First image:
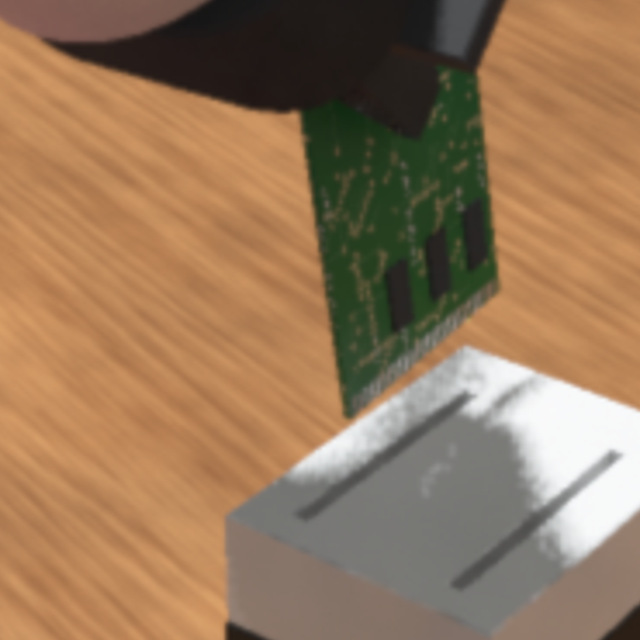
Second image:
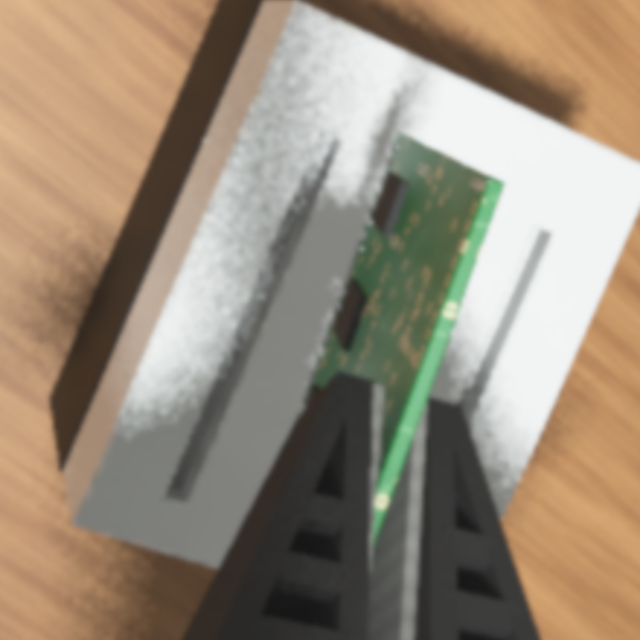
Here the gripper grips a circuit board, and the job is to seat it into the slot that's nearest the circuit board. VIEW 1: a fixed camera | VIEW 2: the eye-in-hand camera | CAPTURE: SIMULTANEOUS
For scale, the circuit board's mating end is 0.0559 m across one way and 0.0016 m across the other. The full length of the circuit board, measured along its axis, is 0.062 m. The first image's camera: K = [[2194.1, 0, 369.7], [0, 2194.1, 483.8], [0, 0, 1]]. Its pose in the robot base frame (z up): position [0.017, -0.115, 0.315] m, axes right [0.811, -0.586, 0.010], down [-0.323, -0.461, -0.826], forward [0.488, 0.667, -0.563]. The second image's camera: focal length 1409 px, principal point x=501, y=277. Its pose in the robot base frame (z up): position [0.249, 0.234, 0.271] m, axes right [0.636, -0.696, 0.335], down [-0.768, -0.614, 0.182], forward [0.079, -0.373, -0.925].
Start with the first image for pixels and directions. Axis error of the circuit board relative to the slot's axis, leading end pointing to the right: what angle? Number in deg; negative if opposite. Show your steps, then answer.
Leading end at x=425, y=353
30 mm back along its center line: x=408, y=212
If it were straight, that would be at x=429, y=215
The difference has a component of 21.2 px to the left
At about 5.32 px/mm, that's 21.2 / 5.32 = 4.0 mm
Its back end leans asin(4.0 / 30) = 8° that way, so its leading end points to the right
Answer: 8
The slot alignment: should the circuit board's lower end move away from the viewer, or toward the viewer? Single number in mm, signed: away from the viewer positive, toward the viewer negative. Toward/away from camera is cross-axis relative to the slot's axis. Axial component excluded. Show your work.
The first image: leading end at x=425, y=353, slot at x=389, y=451
The second image: leading end at x=331, y=335, slot at x=254, y=319
Let g be the gap along the axis, d the offset away from the first image's camera, and s the offset to the right in the first image
s ≈ 6.7 mm
In the first image it looks 19.4 mm out along the axis: 0.83 g + 0.55 d = 19.4
In the second image it looks 8.0 mm out along the axis: 0.27 g - 0.87 d + 0.42 s = 8.0
Solving: g = 22.7 mm, d = 1.1 mm
Answer: -1.1
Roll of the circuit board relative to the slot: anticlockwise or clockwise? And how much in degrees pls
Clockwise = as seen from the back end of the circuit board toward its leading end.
anticlockwise, 4°
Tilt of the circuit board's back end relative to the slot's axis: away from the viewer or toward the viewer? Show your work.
Leading end at x=425, y=353
30 mm back along its center line: x=408, y=212
If it were straight, that would be at x=429, y=215
The difference has a component of 3.8 px away from the viewer
At about 2.45 px/mm, that's 3.8 / 2.45 = 1.6 mm
Its back end leans asin(1.6 / 30) = 3° that way, so its leading end points toward the viewer
Answer: away
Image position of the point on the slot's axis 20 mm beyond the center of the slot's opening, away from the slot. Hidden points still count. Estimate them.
x=391, y=366
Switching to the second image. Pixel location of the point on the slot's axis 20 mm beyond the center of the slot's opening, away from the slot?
x=280, y=351
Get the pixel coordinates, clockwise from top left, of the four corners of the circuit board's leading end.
x=396, y=137, x=407, y=141, x=269, y=527, x=257, y=524
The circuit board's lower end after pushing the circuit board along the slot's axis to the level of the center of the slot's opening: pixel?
x=297, y=301
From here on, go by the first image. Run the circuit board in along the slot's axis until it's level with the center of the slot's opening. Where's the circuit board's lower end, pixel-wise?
x=422, y=449
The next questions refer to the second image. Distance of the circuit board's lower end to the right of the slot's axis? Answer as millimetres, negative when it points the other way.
6.4
